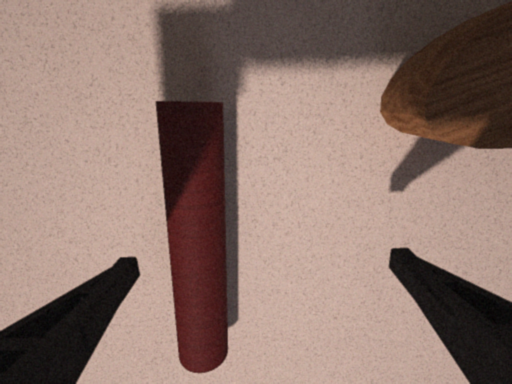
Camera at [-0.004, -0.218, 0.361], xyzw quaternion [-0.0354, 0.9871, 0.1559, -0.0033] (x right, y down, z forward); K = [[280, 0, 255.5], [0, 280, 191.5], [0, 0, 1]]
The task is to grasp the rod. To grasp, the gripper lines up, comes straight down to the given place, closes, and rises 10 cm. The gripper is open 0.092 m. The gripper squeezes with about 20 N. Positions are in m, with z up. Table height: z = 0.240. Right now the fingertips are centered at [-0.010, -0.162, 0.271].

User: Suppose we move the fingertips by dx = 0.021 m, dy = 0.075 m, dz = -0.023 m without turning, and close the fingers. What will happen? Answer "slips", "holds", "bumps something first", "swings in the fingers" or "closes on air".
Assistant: closes on air
